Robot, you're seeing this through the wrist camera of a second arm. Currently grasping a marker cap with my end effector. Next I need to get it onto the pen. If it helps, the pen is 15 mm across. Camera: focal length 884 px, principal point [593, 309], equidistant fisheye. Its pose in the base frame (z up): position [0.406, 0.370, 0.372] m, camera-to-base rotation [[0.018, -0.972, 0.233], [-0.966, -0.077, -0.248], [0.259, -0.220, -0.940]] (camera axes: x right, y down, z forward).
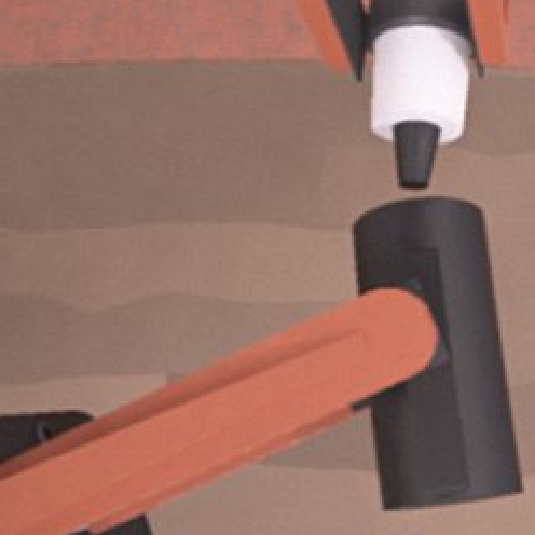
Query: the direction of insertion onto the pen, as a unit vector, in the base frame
[1.00, 0.03, 0.05]
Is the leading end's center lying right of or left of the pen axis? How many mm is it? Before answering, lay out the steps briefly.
Leading end at [418, 221], pen at [413, 185]
Gap along the axis ≈ 5.0 mm
Pushed straight on, it lands at [419, 189]
Its miss has a component of 6.5 px right
Scale that way ≈ 6.79 px/mm
Offset = 6.5 / 6.79 = 1.0 mm
So: right, 1.0 mm
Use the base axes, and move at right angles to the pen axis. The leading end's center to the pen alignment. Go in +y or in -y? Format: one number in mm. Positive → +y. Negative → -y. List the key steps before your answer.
Move right ≈ -1.0 mm, along [0.03, -1.00, 0.05]
Move away from the camera ≈ -1.5 mm, along [0.05, -0.05, -1.00]
y: -1.0 × -1.0 + -1.5 × -0.05 = 1.1 mm
So: 1.1
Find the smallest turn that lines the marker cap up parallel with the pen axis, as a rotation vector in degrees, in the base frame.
[1, -6, -8]
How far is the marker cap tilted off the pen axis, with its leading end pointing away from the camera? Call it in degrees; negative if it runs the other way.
5
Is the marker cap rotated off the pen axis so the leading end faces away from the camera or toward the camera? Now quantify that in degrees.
away, 5°
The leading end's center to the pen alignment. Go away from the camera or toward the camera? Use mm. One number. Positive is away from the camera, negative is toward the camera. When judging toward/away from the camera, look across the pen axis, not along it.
-1.5
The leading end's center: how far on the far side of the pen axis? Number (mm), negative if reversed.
1.5
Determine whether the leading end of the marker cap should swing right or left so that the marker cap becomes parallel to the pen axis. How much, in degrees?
right, 8°
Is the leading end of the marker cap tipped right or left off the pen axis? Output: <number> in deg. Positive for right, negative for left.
-8
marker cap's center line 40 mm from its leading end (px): [452, 497]
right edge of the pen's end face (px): [428, 186]
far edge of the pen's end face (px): [413, 190]
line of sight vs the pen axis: 72°
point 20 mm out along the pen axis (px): [407, 321]
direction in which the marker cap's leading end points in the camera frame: [-0.16, -0.96, 0.23]
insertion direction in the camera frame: [0.00, -0.98, 0.18]
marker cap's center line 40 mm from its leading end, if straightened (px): [410, 500]
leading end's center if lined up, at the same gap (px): [411, 218]
